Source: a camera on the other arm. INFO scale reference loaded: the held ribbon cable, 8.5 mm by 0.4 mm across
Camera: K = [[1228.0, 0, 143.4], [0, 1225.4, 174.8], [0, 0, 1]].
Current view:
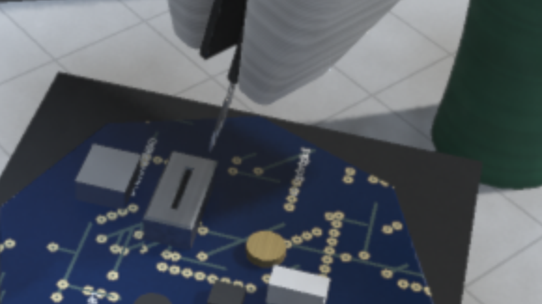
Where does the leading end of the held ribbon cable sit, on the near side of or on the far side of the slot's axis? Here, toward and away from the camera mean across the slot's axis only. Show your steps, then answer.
Tip at (217, 132), slot at (181, 187)
Gap along the axis ≈ 13.3 mm
Pushed straight in, it lands at (211, 195)
Its miss has a component of 5.6 px to the near side
Scale that way ≈ 4.54 px/mm
Offset = 5.6 / 4.54 = 1.2 mm
Answer: near side
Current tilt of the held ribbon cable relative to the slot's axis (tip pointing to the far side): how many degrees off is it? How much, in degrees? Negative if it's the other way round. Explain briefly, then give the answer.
If it were straight, the held ribbon cable would be seen about 48° from end-on
It's seen about 47° from end-on
Its rear end leans 48 - 47 = 1° to the near side, so its tip points to the far side
Answer: +1
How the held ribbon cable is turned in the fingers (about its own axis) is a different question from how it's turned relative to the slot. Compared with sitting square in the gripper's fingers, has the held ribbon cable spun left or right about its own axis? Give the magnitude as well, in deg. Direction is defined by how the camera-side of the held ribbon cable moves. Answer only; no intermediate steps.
right, 29 degrees
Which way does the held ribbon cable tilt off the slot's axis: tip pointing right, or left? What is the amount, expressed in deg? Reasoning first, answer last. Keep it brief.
Tip at (217, 132)
10 mm back along its center line: (233, 83)
If it were straight, that would be at (222, 80)
The difference has a component of 11.1 px right
At about 7.07 px/mm, that's 11.1 / 7.07 = 1.6 mm
Its rear end leans asin(1.6 / 10) = 9° that way, so its tip points left
Answer: left, 9 degrees
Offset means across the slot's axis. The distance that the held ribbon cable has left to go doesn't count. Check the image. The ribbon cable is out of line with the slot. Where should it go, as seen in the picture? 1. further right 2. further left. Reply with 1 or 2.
2
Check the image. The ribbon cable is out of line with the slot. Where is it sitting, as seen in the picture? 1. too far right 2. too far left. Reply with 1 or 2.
1
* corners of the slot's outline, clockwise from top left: (186, 167), (191, 169), (176, 208), (170, 206)
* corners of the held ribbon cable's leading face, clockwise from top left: (224, 114), (226, 115), (210, 151), (208, 150)
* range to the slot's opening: 19.1 cm
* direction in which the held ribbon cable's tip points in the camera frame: [-0.18, 0.67, 0.72]
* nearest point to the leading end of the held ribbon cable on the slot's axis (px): (185, 124)
